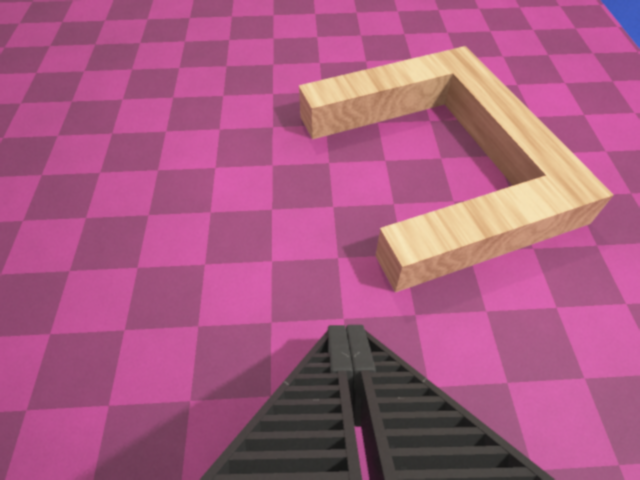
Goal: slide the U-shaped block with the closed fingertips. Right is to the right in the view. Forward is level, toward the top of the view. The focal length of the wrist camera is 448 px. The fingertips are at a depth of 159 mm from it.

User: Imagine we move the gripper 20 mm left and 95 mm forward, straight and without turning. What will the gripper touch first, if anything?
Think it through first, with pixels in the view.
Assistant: Path of the gripper's tip: (345, 349) to (296, 159)
Height above the table: 14 mm to 14 mm
Nothing is in the way.
Answer: Nothing

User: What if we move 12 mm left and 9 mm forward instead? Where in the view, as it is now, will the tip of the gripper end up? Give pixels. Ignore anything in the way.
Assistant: (311, 324)

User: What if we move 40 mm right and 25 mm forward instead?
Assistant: (447, 287)
